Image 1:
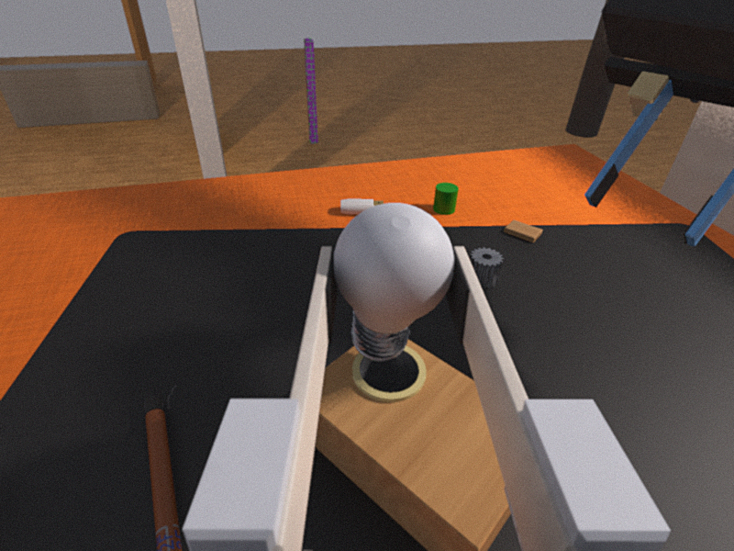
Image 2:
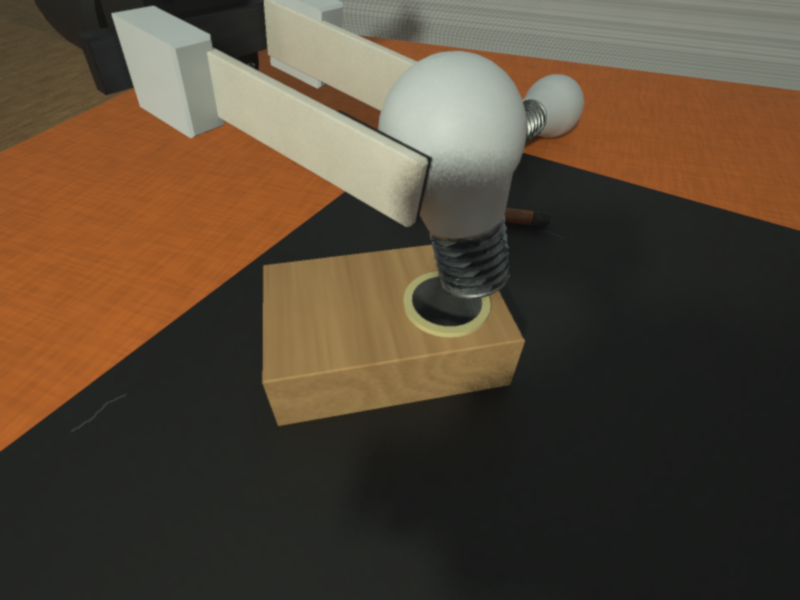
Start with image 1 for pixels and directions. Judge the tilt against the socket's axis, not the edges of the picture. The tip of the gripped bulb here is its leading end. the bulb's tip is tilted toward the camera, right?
no
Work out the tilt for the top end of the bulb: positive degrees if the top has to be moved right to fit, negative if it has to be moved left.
-4°
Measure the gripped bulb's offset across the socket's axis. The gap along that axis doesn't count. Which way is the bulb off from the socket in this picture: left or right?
left
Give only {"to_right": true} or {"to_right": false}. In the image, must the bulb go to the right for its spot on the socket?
{"to_right": true}
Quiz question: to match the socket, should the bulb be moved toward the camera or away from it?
Toward it
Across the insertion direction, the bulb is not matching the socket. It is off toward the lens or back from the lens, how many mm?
Back from the lens, 7.5 mm.
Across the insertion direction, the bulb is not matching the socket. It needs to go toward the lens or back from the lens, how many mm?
Toward the lens, 7.5 mm.
